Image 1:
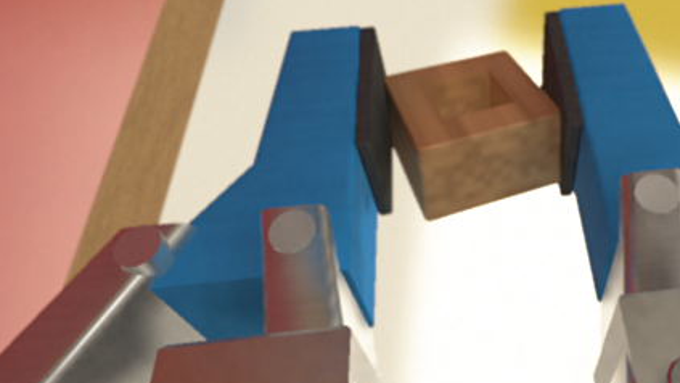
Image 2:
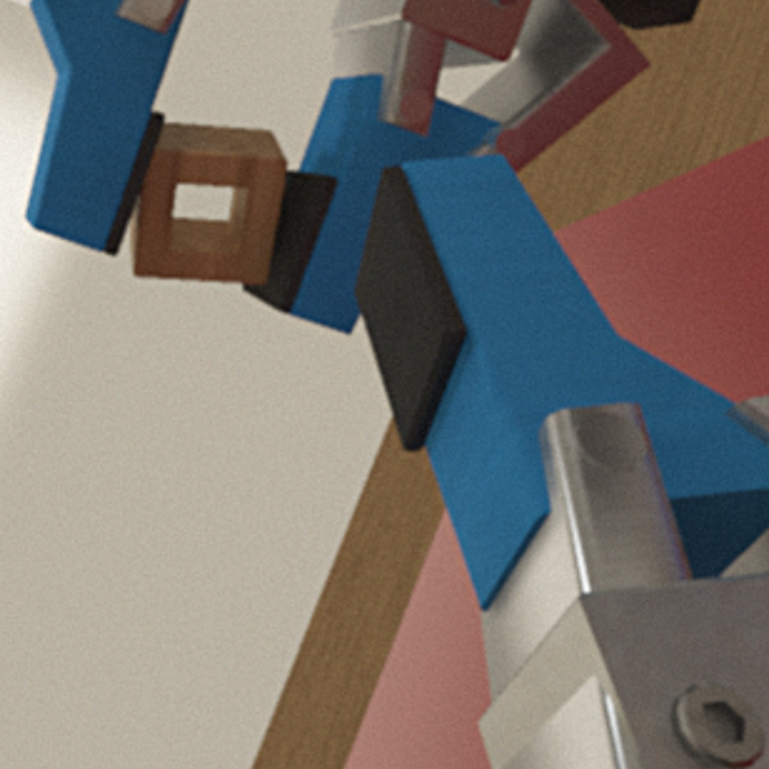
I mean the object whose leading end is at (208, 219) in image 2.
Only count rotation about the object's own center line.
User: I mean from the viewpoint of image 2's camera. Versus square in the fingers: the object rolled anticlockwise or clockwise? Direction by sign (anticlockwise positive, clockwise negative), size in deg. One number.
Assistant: 17

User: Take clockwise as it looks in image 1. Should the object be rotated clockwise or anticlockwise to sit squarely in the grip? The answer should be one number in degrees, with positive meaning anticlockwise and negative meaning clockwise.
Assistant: -17

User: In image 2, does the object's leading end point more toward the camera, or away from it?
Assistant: toward

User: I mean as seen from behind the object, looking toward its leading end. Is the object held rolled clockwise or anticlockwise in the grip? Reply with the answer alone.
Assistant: clockwise
